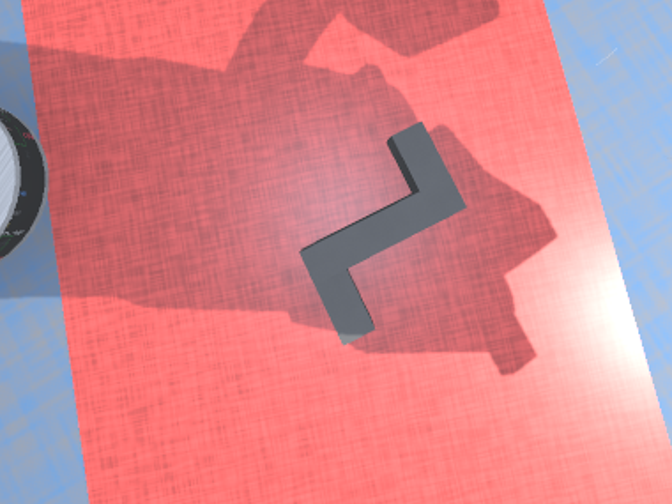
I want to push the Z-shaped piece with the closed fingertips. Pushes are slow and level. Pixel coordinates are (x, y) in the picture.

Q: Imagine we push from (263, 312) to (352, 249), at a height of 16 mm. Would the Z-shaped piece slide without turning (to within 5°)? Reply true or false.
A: true
